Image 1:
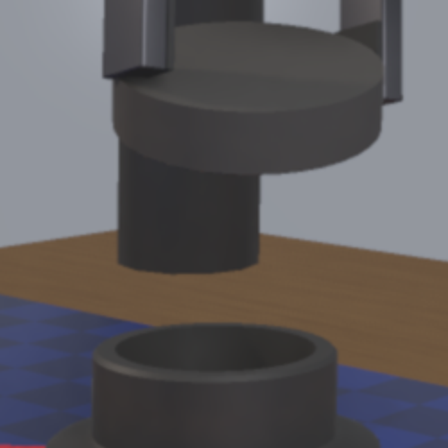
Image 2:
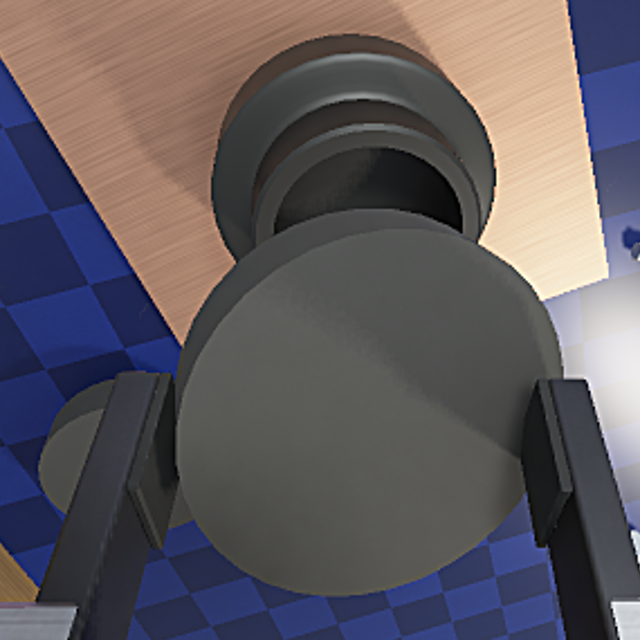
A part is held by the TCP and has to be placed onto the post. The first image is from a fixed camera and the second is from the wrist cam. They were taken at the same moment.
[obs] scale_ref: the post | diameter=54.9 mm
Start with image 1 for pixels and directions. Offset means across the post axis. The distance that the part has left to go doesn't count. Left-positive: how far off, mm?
-6.5 mm
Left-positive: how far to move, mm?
6.5 mm
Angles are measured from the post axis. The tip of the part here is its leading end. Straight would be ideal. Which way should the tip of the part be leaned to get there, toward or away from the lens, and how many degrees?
Toward the lens, 16°
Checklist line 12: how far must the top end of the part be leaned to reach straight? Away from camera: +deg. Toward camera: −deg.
16°
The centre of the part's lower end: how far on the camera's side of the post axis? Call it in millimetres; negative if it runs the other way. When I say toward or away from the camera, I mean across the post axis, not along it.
-4.8
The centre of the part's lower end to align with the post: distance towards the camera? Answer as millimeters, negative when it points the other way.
4.8
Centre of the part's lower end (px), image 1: (248, 123)
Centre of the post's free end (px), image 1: (216, 347)
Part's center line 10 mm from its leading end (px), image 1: (249, 81)
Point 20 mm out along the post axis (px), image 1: (217, 259)
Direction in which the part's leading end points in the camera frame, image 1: [-0.05, 0.94, 0.34]
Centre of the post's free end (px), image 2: (370, 237)
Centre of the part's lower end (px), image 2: (362, 382)
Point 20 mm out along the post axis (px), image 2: (383, 282)
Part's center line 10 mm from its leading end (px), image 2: (380, 410)
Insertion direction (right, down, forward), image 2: [-0.18, -0.49, 0.85]
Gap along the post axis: 50.3 mm
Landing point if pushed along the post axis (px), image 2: (336, 240)
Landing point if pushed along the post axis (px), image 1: (245, 342)
